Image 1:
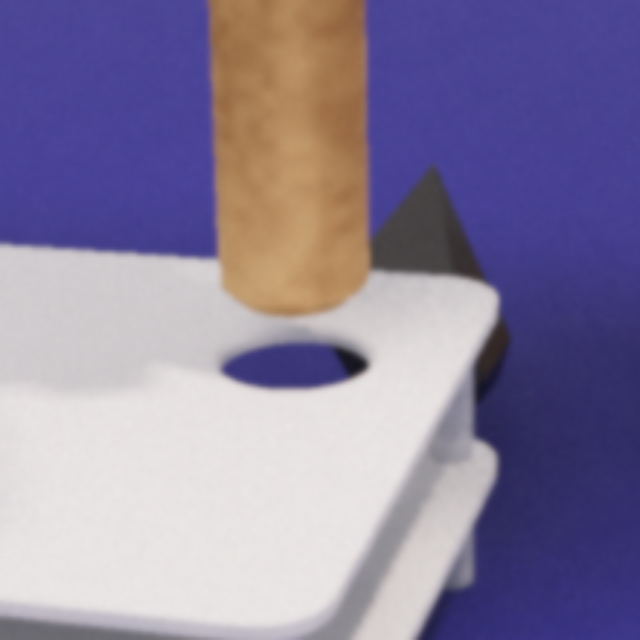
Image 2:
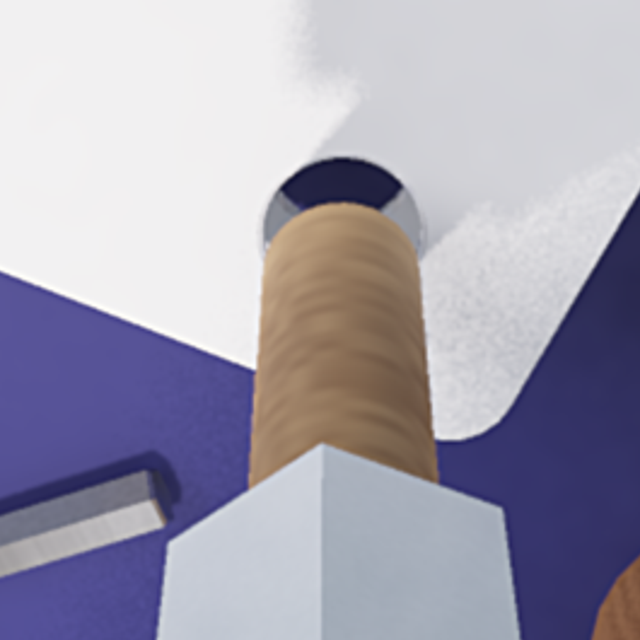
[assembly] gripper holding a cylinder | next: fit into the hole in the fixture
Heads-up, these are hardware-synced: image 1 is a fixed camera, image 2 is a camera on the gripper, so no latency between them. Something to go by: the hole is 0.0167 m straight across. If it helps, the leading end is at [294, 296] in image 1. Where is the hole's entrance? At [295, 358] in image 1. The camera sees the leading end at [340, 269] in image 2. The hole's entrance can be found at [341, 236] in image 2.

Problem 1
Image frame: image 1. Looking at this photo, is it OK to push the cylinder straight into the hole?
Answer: Yes. It's lined up and straight, so push it straight in.
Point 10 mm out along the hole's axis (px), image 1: [292, 271]
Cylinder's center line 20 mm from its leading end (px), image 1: [289, 116]
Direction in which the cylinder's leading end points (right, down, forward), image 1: [0.06, 0.87, 0.49]
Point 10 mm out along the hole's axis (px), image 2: [342, 281]
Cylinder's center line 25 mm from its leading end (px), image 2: [342, 397]
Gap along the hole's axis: 7.2 mm
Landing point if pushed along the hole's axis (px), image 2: [340, 237]
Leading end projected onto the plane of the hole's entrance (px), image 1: [296, 358]
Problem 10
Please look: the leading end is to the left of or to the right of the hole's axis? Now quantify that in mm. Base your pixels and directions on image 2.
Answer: 0.2 mm left
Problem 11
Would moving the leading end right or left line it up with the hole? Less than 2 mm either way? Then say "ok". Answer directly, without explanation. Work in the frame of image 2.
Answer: ok
